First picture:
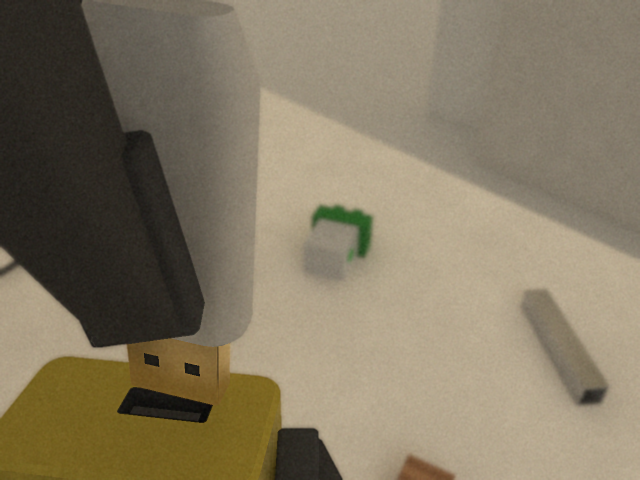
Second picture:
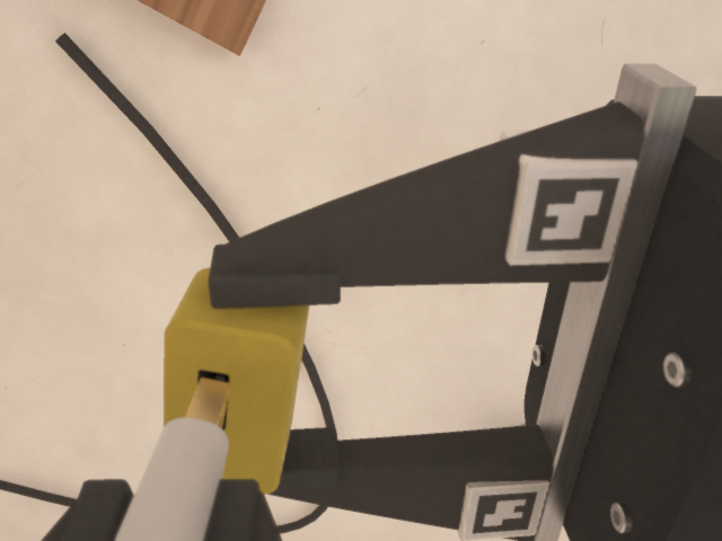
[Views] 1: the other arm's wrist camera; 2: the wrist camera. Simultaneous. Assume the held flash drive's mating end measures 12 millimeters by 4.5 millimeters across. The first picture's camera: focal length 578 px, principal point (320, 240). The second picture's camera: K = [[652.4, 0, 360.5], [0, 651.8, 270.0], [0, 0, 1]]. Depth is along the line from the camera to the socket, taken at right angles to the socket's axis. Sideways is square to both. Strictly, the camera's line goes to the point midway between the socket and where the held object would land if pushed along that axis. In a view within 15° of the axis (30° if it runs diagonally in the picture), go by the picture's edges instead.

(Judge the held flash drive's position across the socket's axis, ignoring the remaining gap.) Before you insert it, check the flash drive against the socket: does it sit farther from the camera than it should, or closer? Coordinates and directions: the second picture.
Closer

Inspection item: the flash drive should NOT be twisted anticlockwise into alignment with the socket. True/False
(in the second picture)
False

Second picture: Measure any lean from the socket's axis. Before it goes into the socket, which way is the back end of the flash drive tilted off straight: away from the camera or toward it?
The back end is tilted 5.4° toward the camera.

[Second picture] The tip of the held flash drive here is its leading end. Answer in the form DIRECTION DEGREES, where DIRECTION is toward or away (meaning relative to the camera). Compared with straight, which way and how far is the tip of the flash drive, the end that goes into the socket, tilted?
away 5.4

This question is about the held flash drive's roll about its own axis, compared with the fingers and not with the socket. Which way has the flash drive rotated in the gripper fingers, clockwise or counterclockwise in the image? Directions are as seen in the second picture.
Clockwise

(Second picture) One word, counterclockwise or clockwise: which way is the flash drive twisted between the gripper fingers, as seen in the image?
clockwise
